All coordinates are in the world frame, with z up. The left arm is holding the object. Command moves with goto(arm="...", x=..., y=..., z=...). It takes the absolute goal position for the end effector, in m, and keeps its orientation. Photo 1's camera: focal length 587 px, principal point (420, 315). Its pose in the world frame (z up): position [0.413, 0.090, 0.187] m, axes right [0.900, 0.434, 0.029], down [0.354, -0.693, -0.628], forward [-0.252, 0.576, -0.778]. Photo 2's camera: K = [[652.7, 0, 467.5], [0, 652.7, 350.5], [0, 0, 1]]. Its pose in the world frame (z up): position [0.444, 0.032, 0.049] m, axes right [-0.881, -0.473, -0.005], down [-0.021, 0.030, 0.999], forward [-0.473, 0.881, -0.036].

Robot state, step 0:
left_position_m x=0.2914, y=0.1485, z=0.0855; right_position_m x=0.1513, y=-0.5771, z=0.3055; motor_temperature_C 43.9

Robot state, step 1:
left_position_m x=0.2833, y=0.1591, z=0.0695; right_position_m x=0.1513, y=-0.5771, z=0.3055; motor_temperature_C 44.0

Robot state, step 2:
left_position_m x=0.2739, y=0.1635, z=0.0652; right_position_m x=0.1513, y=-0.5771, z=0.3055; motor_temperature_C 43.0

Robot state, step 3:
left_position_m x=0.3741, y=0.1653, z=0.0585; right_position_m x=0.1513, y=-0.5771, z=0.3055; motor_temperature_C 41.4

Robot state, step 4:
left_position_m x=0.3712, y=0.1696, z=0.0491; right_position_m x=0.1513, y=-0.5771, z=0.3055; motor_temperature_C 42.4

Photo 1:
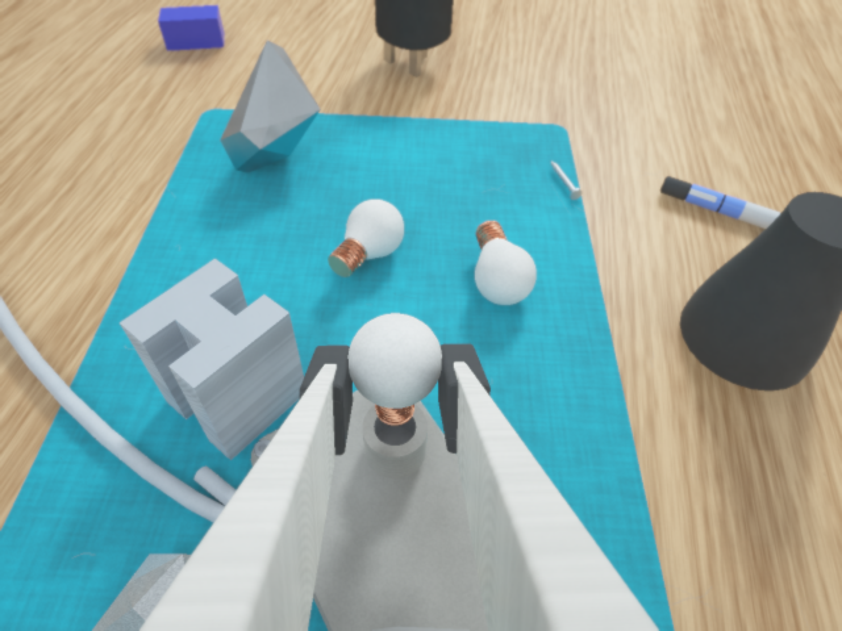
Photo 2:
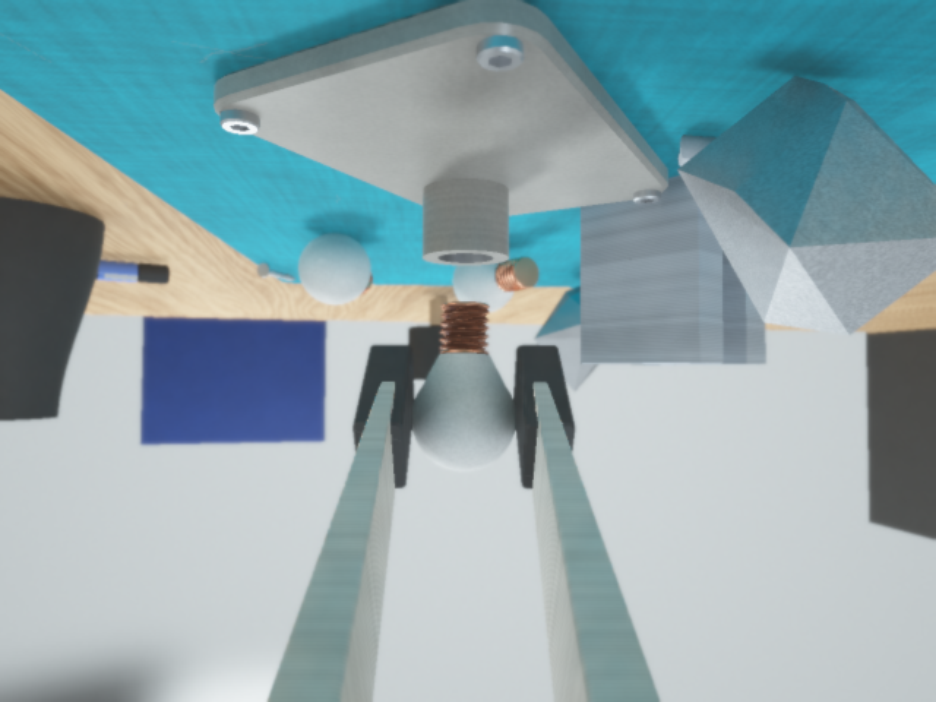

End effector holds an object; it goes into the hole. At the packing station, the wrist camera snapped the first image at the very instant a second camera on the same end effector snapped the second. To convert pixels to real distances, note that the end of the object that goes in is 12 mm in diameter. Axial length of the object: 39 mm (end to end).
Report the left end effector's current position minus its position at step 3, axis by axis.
x=-0.0029, y=0.0043, z=-0.0094
